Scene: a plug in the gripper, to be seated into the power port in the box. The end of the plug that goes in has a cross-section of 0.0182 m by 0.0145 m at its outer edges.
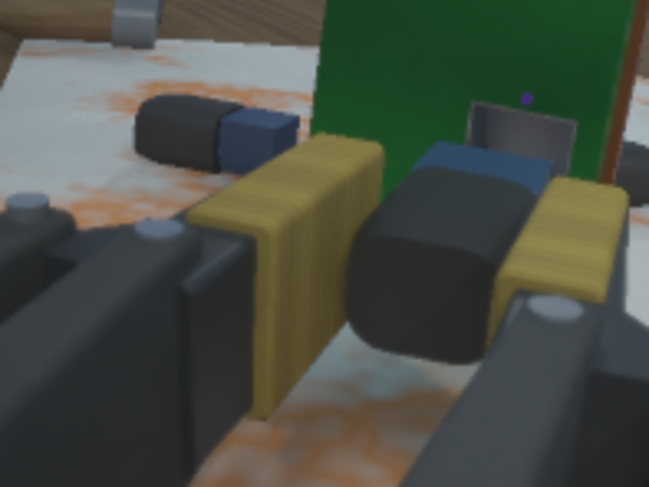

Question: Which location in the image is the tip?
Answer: (488, 194)
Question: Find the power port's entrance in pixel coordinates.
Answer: (517, 153)
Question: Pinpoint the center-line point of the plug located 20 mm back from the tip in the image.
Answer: (461, 239)
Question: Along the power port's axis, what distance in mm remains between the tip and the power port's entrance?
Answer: 30.3 mm
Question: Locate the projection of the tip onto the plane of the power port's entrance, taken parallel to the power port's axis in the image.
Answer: (521, 153)
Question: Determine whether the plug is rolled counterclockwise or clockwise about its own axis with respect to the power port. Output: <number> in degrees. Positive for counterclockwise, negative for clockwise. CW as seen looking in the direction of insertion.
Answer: 1
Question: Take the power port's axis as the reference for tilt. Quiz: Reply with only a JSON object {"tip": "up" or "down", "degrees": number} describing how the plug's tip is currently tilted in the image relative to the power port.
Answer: {"tip": "up", "degrees": 3}
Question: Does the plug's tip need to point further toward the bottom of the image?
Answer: Yes
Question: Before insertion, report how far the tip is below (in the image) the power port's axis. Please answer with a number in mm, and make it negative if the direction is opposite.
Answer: 0.0
